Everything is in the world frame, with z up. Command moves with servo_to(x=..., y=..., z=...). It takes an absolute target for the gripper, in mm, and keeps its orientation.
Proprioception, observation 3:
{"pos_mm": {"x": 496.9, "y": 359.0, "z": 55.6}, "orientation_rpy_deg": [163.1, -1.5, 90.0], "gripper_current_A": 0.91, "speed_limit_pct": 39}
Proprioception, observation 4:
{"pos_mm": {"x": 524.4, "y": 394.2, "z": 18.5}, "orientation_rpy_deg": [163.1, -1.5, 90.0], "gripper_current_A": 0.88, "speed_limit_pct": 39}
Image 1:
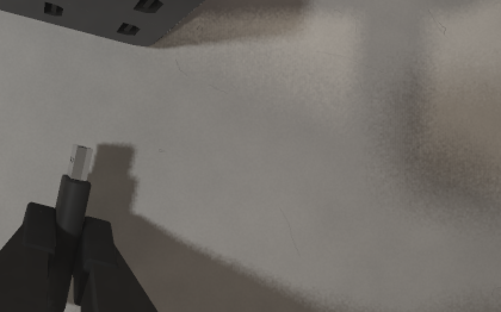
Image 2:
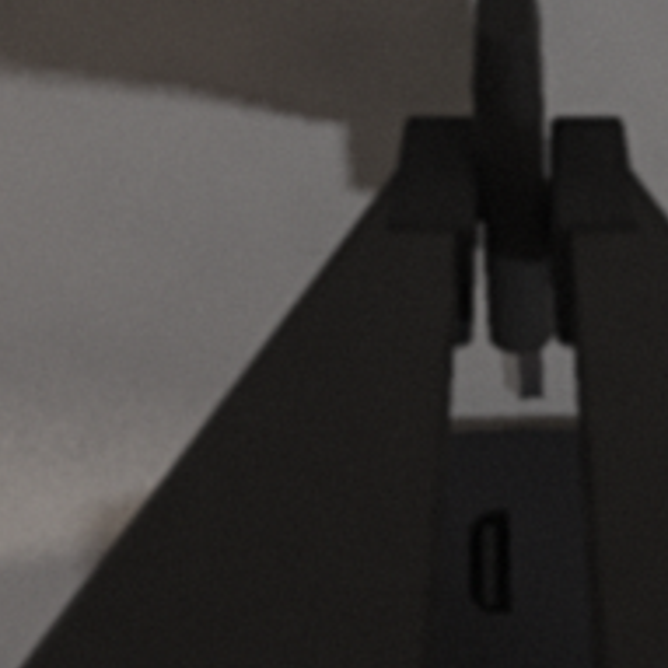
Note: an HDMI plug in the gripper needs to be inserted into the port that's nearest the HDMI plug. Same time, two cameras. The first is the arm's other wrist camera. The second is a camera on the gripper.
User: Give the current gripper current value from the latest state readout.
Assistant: 0.88 A
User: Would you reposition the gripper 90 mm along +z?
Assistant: servo_to(x=524.4, y=394.2, z=108.5)
